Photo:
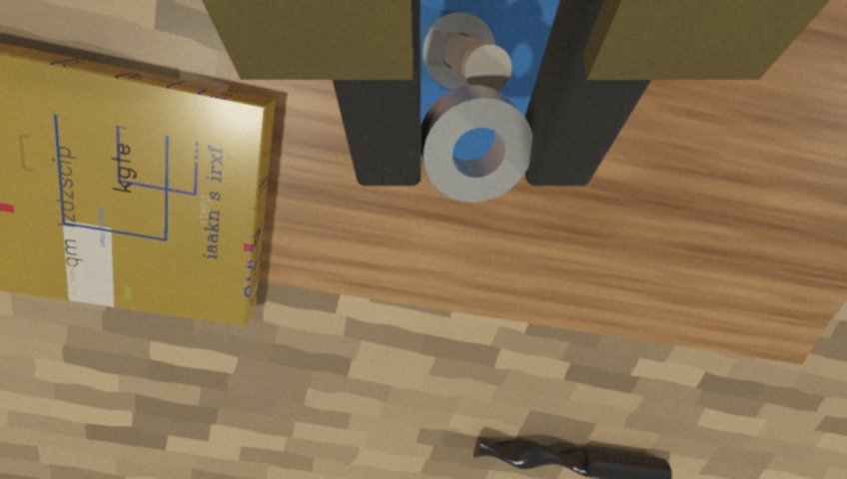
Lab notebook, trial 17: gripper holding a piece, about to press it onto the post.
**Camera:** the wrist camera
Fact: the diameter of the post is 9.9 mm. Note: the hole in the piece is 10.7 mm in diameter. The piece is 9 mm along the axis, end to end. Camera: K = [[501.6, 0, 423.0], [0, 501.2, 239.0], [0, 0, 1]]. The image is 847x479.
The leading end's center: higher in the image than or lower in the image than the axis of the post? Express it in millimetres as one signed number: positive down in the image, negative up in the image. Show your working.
Leading end at [470, 136], post at [488, 69]
Gap along the axis ≈ 4.7 mm
Pushed straight on, it lands at [467, 132]
Its miss has a component of 62.1 px down in the image
Scale that way ≈ 4.75 px/mm
Offset = 62.1 / 4.75 = 13.1 mm
Answer: 13.1
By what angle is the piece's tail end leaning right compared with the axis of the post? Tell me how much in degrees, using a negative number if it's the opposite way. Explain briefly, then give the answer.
Leading end at [470, 136]
10 mm back along its center line: [480, 155]
If it were straight, that would be at [477, 148]
The difference has a component of 3.3 px right
At about 5.09 px/mm, that's 3.3 / 5.09 = 0.6 mm
Its tail end leans asin(0.6 / 10) = 3° that way, so its leading end points left
Answer: 3
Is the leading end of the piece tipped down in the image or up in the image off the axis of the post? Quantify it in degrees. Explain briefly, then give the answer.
Leading end at [470, 136]
10 mm back along its center line: [480, 155]
If it were straight, that would be at [477, 148]
The difference has a component of 7.8 px down in the image
At about 5.04 px/mm, that's 7.8 / 5.04 = 1.5 mm
Its tail end leans asin(1.5 / 10) = 9° that way, so its leading end points up in the image
Answer: Up, 9 degrees
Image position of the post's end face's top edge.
[489, 44]
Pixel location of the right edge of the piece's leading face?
[520, 134]
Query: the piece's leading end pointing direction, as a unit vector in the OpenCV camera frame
[-0.12, -0.55, 0.83]
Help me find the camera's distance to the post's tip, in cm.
11.2 cm
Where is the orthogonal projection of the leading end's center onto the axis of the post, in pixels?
[492, 72]
